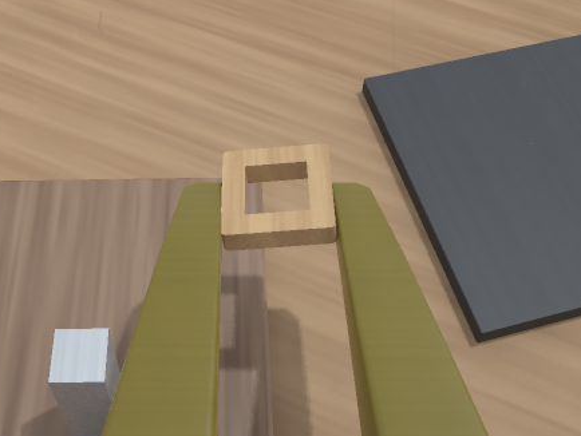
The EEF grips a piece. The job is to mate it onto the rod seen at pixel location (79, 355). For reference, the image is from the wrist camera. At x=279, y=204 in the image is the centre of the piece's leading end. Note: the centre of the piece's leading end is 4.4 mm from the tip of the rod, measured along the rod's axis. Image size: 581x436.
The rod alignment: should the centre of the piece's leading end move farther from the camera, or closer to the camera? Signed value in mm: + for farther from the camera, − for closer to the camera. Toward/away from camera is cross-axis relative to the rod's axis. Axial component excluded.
-20.1

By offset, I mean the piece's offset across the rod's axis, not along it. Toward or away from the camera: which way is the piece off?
Away from the camera

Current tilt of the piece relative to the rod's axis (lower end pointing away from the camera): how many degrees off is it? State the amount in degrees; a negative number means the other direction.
-10

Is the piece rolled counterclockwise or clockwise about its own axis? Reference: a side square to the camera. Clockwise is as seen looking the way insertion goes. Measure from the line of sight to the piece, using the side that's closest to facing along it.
clockwise

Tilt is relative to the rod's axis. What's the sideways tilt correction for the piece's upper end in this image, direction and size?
Right, 6°

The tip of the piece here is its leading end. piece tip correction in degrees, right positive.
-6

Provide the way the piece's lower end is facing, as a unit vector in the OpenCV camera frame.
[0.13, 0.76, 0.64]

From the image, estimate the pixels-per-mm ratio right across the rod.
6.6

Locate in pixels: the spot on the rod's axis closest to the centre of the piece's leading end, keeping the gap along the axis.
x=75, y=343

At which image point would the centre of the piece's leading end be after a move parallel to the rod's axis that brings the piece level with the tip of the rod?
x=278, y=217

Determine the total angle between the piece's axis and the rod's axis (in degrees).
12 degrees
